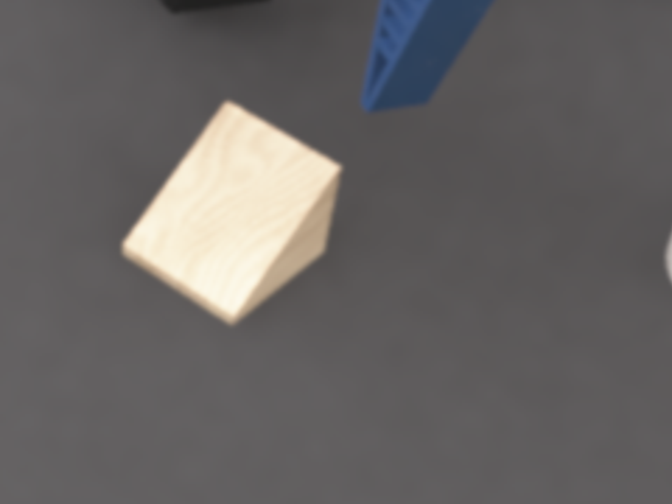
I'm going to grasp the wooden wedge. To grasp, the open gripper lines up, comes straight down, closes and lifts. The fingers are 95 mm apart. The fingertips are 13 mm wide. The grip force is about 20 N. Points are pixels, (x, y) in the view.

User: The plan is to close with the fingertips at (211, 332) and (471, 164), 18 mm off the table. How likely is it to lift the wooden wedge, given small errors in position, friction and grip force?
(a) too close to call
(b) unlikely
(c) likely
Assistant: b
